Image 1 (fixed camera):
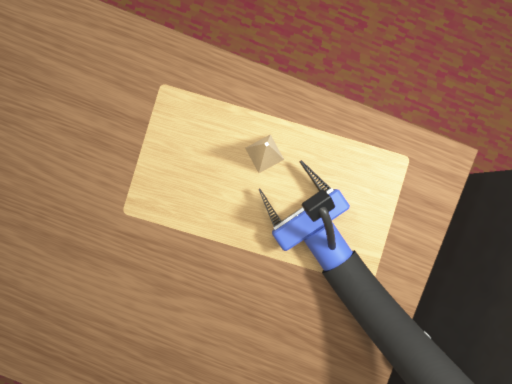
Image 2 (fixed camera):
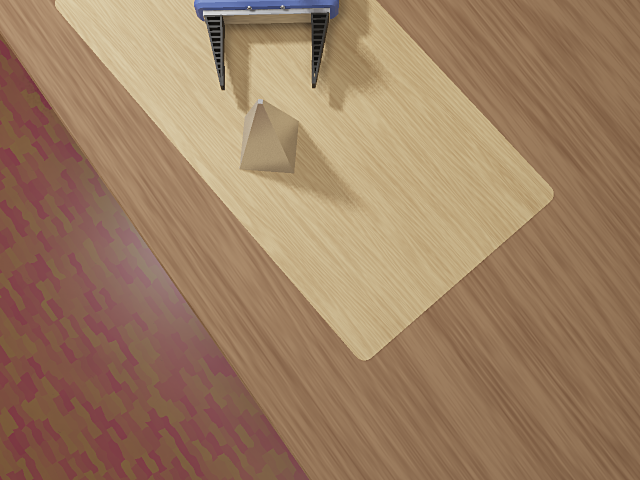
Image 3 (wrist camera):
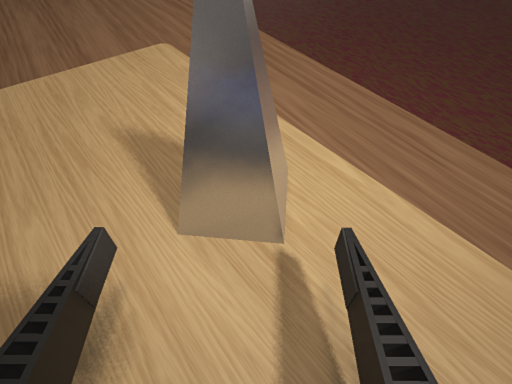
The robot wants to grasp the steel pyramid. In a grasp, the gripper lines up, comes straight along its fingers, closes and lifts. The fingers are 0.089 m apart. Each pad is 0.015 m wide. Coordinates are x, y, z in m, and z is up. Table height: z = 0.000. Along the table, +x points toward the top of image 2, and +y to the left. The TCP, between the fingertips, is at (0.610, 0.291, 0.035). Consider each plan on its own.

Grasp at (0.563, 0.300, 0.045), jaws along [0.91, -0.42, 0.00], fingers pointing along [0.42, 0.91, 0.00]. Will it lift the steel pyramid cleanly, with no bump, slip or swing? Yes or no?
No

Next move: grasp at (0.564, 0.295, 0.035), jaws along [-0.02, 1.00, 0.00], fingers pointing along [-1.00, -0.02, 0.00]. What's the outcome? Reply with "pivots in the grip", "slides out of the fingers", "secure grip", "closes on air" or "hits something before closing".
slides out of the fingers

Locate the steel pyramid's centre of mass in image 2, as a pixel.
(267, 134)
